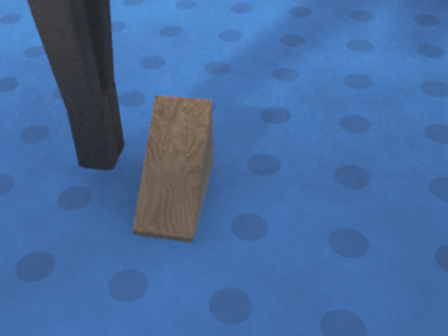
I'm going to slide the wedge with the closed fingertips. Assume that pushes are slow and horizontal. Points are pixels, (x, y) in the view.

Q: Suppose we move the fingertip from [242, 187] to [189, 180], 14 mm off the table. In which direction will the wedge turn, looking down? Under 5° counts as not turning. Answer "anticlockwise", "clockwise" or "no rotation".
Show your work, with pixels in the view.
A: In the view, it goes mostly left.
The center of mass is at [177, 164].
The push's line passes below the center of mass.
Pushing left, below the center of mass, turns it clockwise.
Answer: clockwise
